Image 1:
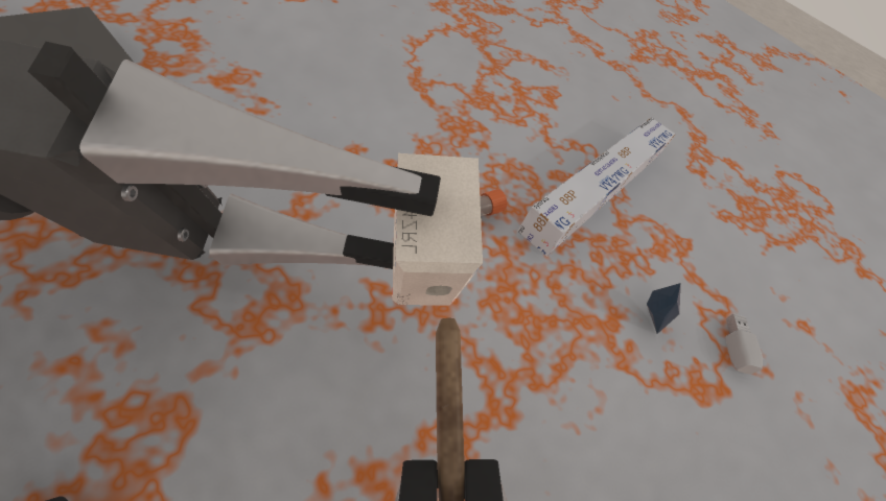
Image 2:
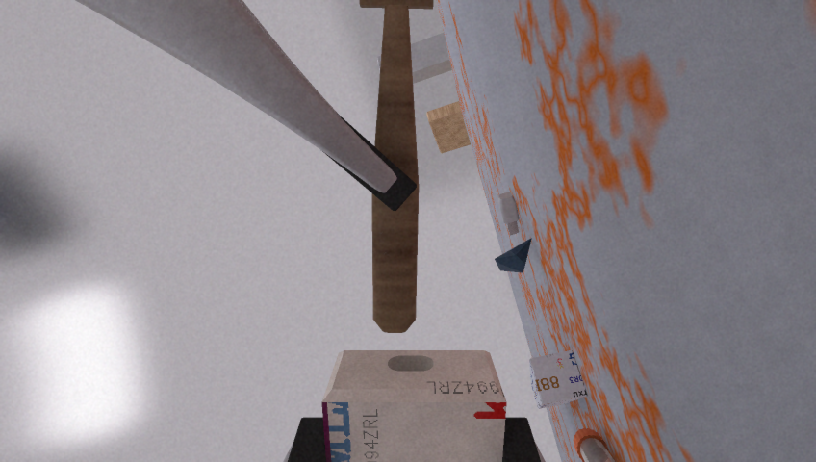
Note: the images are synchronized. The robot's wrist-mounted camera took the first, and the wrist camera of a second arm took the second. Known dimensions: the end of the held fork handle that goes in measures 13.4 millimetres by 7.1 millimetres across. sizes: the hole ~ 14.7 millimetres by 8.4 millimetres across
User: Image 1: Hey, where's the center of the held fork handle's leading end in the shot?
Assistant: (447, 319)
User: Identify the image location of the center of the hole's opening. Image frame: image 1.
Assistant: (438, 290)
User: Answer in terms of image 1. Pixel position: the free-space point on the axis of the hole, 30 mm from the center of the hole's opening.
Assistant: (439, 382)
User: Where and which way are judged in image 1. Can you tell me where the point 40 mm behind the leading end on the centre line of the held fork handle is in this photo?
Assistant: (450, 456)
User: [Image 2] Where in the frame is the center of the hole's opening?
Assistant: (410, 363)
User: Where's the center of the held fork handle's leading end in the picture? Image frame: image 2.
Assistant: (394, 329)
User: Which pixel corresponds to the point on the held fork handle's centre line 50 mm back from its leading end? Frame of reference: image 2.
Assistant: (395, 169)
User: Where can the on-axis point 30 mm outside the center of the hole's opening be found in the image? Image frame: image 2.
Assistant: (410, 274)
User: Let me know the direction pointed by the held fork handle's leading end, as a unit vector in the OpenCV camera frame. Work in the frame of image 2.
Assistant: [-0.02, 0.97, 0.26]
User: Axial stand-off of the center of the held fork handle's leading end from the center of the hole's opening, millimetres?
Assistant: 11 mm
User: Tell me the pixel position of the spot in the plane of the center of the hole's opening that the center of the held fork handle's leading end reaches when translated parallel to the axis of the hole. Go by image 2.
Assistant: (394, 359)
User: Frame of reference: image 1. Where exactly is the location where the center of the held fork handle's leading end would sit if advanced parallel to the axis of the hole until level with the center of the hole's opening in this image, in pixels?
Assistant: (446, 287)
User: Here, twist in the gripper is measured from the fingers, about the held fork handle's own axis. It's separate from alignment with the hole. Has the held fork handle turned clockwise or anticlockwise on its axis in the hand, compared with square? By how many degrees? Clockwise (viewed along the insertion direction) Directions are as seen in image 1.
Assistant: clockwise, 9°
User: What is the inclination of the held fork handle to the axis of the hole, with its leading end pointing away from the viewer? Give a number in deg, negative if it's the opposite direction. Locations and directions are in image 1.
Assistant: -1
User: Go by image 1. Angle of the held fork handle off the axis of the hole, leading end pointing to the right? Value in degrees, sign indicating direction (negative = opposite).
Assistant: 0
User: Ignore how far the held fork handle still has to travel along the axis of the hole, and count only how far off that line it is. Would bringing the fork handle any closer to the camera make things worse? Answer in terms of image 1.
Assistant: Yes
